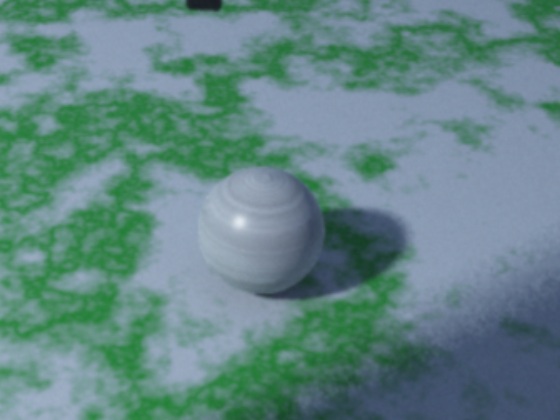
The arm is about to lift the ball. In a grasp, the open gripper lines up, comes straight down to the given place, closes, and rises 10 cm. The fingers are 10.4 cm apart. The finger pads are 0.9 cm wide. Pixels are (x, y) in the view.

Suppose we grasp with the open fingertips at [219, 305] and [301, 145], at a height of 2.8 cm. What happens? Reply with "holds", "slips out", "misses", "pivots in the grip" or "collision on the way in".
holds
